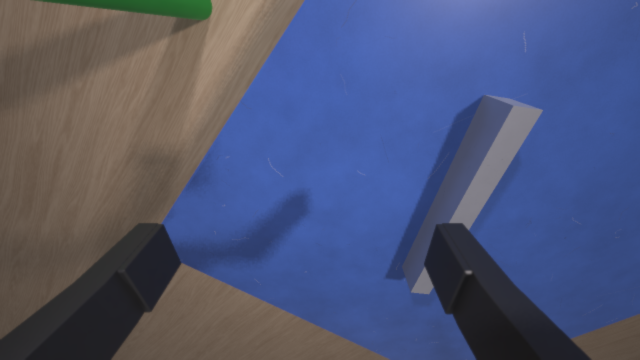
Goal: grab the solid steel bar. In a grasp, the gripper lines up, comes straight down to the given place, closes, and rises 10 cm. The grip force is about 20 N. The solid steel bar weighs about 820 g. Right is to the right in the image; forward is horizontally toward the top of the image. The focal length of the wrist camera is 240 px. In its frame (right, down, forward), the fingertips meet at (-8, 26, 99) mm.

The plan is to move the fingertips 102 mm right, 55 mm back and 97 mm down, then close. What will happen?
It's held firmly, and lifts cleanly.

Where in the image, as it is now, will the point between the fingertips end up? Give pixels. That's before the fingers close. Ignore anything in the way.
(429, 207)

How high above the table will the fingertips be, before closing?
9 mm

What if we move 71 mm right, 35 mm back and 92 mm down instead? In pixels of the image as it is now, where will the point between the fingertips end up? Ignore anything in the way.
(399, 191)

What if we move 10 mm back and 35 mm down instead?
(306, 210)

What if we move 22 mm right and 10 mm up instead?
(355, 265)

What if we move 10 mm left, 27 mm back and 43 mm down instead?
(291, 224)

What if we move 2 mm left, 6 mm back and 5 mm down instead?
(296, 246)

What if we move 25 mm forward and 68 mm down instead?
(308, 129)

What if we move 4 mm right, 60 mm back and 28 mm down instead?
(314, 278)

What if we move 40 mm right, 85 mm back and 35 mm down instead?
(364, 293)
